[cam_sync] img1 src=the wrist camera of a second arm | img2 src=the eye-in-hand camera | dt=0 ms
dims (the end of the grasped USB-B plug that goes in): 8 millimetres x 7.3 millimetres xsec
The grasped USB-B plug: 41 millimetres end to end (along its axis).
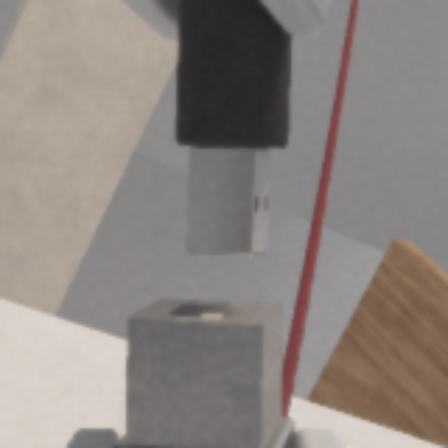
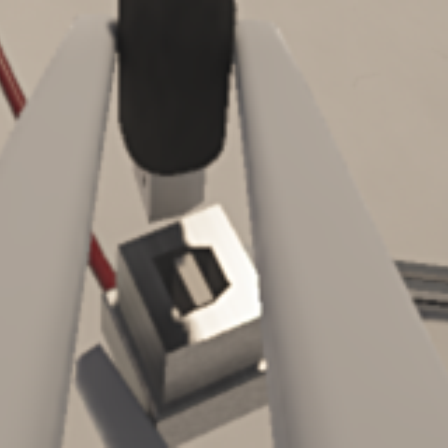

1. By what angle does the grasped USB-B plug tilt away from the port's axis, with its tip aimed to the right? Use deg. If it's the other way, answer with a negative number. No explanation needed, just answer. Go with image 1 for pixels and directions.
0
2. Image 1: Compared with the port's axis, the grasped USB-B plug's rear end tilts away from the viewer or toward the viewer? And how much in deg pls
away, 2 degrees
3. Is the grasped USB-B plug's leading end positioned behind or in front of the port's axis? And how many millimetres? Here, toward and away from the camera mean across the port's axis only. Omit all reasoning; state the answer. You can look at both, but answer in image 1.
behind, 8.6 mm
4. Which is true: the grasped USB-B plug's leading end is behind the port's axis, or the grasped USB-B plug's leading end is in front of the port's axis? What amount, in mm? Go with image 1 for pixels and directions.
behind, 8.6 mm
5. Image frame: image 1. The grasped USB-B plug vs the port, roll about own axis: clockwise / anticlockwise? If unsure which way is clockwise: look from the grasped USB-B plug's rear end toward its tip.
clockwise
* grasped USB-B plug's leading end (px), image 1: (229, 252)
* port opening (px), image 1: (208, 311)
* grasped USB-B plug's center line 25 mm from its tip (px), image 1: (235, 31)
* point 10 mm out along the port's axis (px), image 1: (210, 217)
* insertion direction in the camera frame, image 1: [-0.02, 1.00, 0.07]
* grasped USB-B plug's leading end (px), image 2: (168, 190)
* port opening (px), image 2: (194, 276)
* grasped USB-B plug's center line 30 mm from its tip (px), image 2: (175, 28)
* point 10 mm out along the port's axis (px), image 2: (198, 232)
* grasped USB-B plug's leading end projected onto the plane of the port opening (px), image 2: (167, 213)
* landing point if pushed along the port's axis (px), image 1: (228, 299)
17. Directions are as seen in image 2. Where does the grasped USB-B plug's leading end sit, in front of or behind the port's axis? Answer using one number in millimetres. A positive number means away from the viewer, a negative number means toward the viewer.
7.9
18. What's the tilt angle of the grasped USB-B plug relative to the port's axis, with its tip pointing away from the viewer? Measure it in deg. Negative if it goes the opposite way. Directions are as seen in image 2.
-2
